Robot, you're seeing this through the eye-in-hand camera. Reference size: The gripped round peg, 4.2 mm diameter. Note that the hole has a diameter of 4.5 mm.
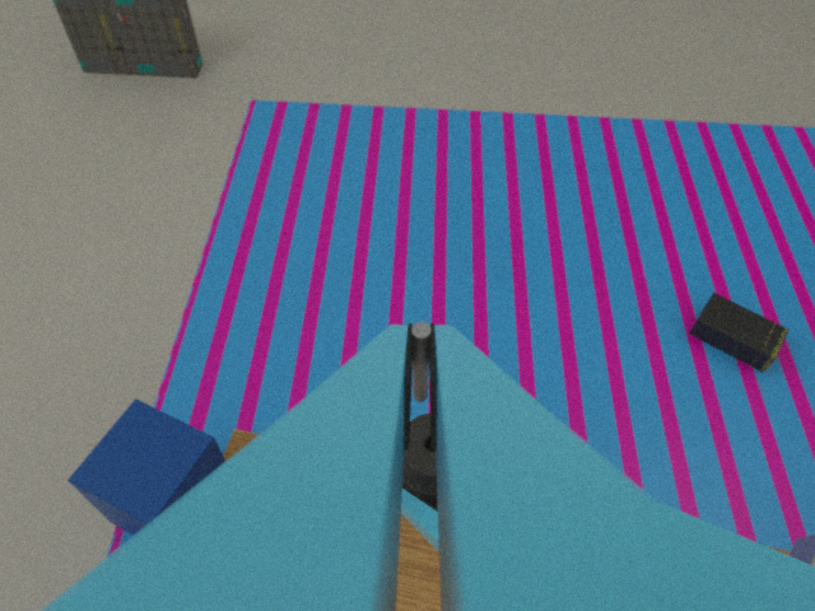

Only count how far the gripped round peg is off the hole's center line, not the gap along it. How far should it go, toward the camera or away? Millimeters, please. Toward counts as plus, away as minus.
+5.7 mm
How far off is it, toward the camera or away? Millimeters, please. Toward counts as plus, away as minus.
-5.7 mm
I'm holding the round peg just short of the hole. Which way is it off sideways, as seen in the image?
Left.
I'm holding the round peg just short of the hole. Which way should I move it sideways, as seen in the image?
Right.
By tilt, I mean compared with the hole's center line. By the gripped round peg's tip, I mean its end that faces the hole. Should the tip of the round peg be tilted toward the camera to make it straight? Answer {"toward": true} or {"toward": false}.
{"toward": false}
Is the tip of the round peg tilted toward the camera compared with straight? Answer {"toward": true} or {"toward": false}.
{"toward": true}
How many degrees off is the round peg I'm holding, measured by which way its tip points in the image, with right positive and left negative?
-1.7°
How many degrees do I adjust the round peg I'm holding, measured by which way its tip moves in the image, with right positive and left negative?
1.7°
